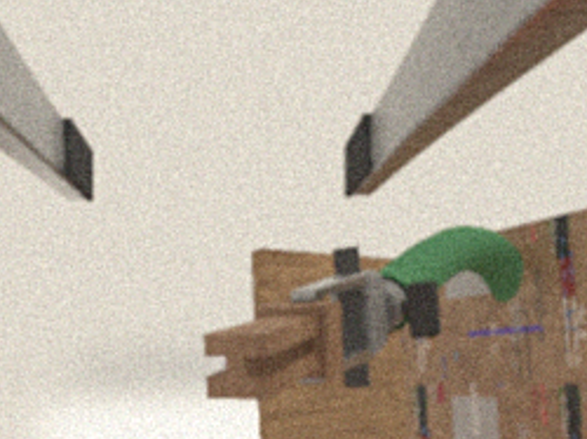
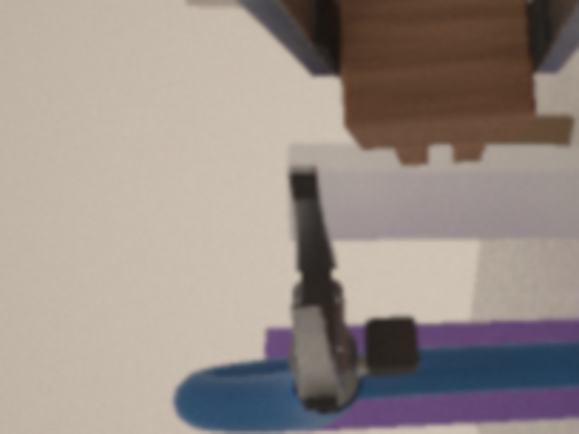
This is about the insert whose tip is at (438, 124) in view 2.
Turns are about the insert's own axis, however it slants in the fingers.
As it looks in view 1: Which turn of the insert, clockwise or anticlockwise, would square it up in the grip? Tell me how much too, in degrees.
Anticlockwise, 3°
